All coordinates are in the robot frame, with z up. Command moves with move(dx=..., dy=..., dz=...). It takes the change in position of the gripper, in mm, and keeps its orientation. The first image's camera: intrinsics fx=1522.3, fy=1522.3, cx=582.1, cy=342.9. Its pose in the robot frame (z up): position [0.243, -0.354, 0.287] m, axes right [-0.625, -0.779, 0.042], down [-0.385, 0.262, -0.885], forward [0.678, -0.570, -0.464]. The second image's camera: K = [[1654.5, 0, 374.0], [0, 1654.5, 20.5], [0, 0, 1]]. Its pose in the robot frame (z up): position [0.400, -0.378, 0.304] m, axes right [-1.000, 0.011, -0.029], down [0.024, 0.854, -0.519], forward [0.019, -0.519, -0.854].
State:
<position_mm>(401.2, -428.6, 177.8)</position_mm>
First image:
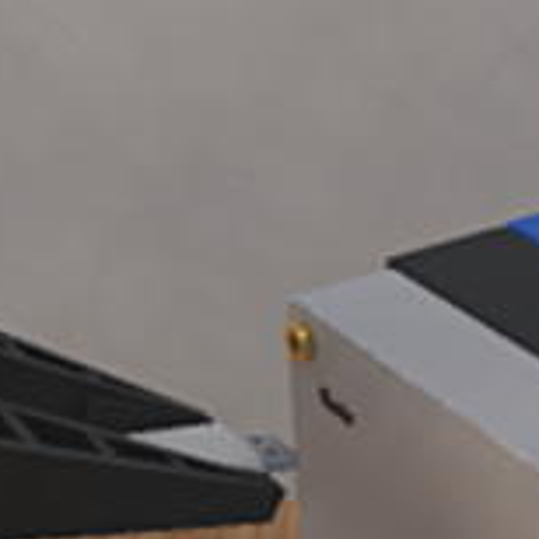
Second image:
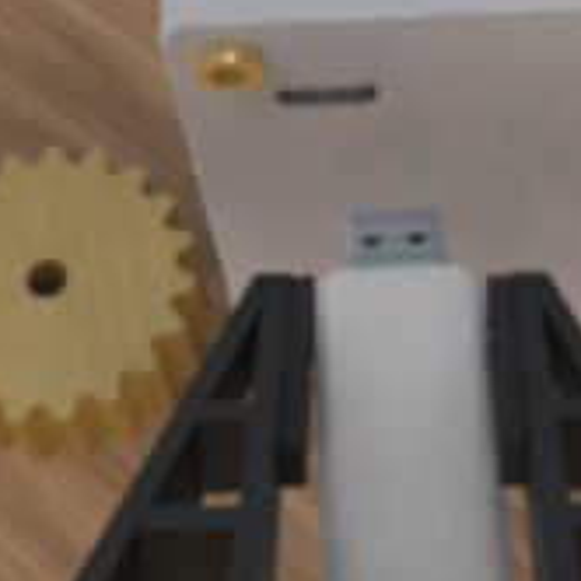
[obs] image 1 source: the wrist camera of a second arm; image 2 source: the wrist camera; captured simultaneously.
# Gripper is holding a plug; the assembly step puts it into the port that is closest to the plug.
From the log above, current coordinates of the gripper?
(401.2, -428.6, 177.8)
